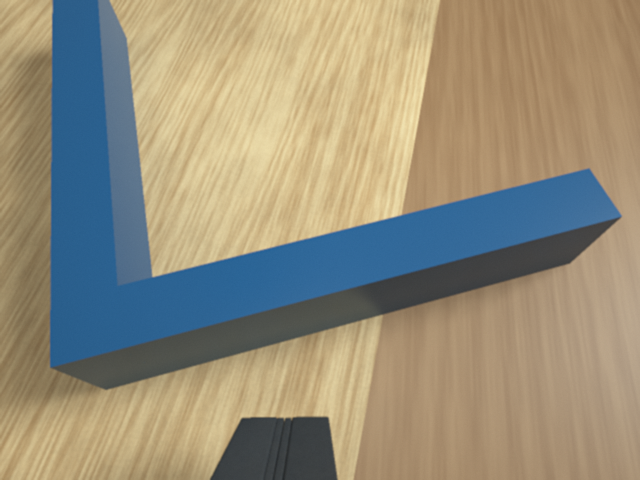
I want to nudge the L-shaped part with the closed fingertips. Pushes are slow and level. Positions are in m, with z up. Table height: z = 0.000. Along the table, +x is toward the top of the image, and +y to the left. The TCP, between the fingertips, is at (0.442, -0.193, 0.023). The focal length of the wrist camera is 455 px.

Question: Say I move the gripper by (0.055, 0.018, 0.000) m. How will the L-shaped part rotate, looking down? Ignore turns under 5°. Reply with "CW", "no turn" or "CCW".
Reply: no turn

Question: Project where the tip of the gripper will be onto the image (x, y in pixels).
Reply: (228, 242)

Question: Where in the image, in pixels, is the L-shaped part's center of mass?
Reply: (215, 202)

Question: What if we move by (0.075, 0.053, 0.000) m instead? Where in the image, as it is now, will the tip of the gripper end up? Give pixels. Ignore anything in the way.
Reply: (121, 185)

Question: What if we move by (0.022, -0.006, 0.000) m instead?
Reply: (311, 358)
